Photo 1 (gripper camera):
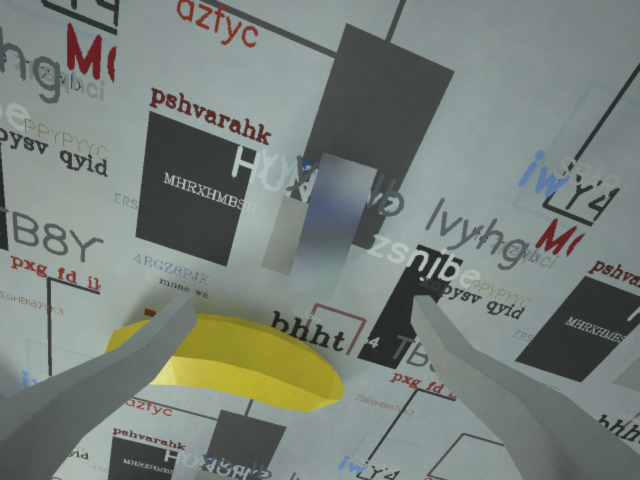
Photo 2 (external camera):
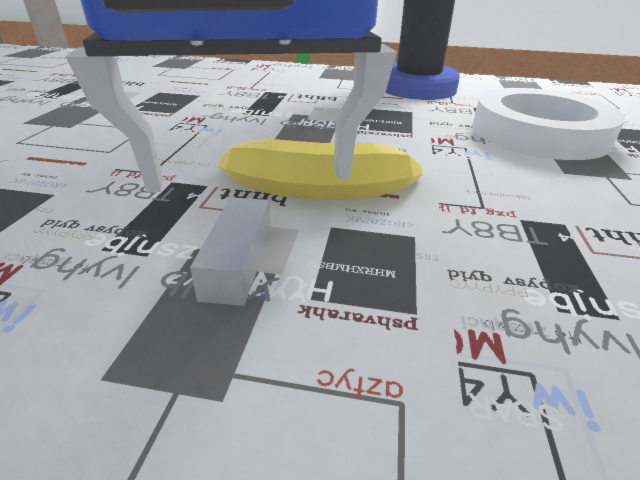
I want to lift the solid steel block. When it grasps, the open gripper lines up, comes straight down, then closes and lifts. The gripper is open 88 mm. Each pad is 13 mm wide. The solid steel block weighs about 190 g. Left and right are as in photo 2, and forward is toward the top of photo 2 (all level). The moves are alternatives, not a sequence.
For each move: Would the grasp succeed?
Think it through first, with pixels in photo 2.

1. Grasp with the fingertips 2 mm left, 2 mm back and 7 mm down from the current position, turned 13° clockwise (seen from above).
Open fingertips: [164, 191] and [334, 197]
Their height above the table: 23 mm
Way in: clear.
Between the pads: nothing. They close 4 mm short of it.
Answer: No

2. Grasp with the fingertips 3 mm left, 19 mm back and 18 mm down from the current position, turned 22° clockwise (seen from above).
Open fingertips: [161, 219] and [330, 240]
Their height above the table: 12 mm
Way in: clear.
The fingers overlap it by 7 mm from their tips.
Width at the pads: 21 mm
Once gripped, the pads press on it head-on.
Weight: about 190 g
Center of mass: [236, 246], 11 mm horizontally from the middle of where it's gripped
The pads can hold that.
Answer: Yes

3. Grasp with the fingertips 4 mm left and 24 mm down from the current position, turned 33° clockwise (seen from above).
Open fingertips: [180, 202] and [322, 237]
Their height above the table: 7 mm
Way in: clear.
The fingers overlap it by 13 mm from their tips.
Width at the pads: 22 mm
Once gripped, the pads press on it about 10° from head-on.
Weight: about 190 g
Center of mass: [236, 246], 27 mm horizontally from the middle of where it's gripped
The pads can hold that.
Answer: Yes
